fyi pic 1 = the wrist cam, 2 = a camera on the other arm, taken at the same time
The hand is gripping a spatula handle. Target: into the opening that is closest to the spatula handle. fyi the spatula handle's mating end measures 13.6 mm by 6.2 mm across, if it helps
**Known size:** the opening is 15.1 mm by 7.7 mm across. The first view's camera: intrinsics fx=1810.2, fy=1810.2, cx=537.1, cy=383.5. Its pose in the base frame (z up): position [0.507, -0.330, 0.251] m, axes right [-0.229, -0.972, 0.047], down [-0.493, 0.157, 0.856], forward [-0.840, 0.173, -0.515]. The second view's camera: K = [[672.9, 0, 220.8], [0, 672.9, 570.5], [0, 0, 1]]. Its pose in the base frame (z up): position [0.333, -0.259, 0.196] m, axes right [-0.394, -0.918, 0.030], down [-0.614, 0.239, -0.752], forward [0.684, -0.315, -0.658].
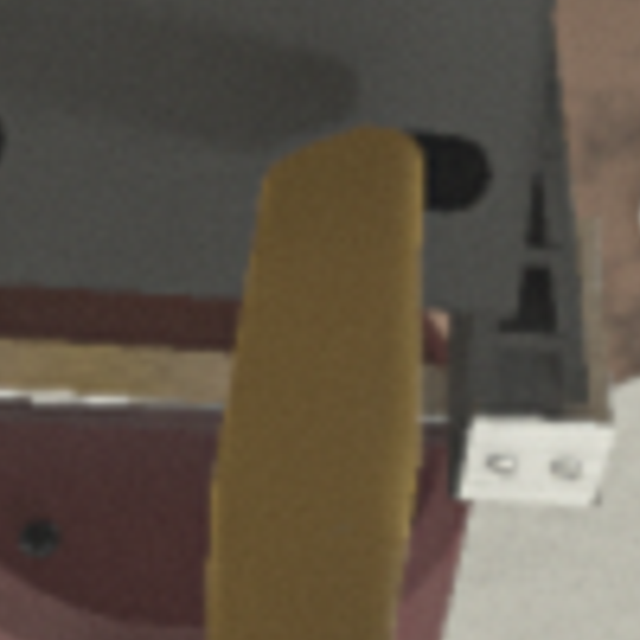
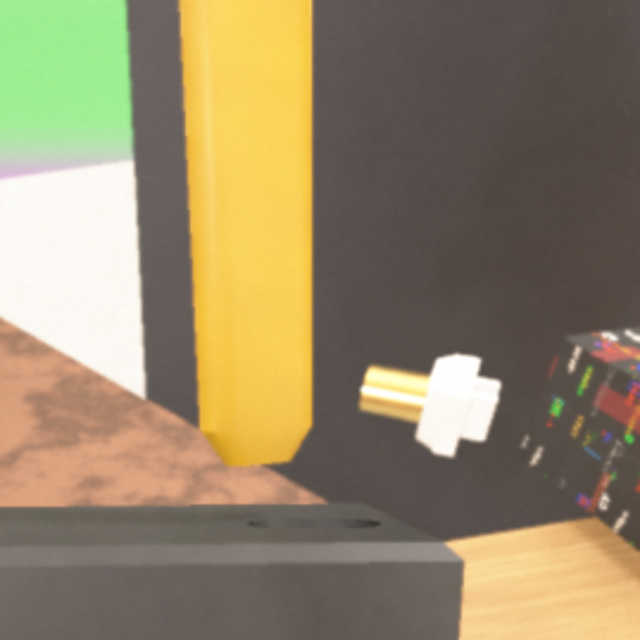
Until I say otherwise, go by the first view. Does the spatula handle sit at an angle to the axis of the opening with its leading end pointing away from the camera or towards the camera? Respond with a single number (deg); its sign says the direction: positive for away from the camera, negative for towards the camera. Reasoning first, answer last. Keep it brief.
Leading end at (343, 153)
50 mm back along its center line: (311, 518)
If it were straight, that would be at (344, 469)
The difference has a component of 49.3 px away from the camera
At about 13.7 px/mm, that's 49.3 / 13.7 = 3.6 mm
Its rear end leans asin(3.6 / 50) = 4° that way, so its leading end points towards the camera
So: -4

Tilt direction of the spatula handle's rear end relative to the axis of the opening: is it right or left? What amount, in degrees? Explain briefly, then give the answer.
Leading end at (343, 153)
50 mm back along its center line: (311, 518)
If it were straight, that would be at (344, 469)
The difference has a component of 35.8 px left
At about 16.42 px/mm, that's 35.8 / 16.42 = 2.2 mm
Its rear end leans asin(2.2 / 50) = 3° that way, so its leading end points right
So: left, 3 degrees

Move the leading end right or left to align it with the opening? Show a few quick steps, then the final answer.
Leading end at (343, 153), opening at (407, 171)
Gap along the axis ≈ 6.6 mm
Pushed straight in, it lands at (343, 124)
Its miss has a component of 61.9 px left
Scale that way ≈ 11.33 px/mm
Offset = 61.9 / 11.33 = 5.5 mm
So: right

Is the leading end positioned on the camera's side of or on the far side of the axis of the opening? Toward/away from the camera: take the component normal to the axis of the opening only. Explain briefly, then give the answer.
The first view: leading end at (343, 153), opening at (407, 171)
The second view: leading end at (258, 462), opening at (313, 523)
Let g be the gap along the axis, d the offset away from the first view's camera, and s the offset to the right in the first view
s ≈ -5.5 mm
In the first view it looks -1.8 mm out along the axis: 0.39 g + 0.92 d + 0.04 s = -1.8
In the second view it looks 6.9 mm out along the axis: 0.99 g - 0.13 d + 0.04 s = 6.9
Solving: g = 6.6 mm, d = -4.5 mm
So: camera's side

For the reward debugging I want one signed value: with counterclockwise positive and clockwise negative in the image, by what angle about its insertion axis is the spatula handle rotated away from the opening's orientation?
25°

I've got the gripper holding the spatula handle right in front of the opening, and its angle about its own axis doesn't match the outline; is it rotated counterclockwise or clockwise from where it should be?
It's rotated 25° counterclockwise from where it should be.
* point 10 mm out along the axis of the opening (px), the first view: (411, 217)
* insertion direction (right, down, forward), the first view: [-0.09, -0.49, 0.86]
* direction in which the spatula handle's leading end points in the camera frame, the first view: [-0.05, -0.56, 0.83]
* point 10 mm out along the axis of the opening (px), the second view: (315, 431)
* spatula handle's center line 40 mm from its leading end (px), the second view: (247, 53)
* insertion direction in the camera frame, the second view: [0.01, 0.98, 0.21]
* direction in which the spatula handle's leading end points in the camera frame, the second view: [0.04, 0.96, 0.28]
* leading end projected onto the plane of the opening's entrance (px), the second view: (257, 519)

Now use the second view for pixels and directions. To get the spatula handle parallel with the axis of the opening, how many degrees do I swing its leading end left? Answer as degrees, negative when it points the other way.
1

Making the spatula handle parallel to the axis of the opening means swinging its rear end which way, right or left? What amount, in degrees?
right, 1 degree
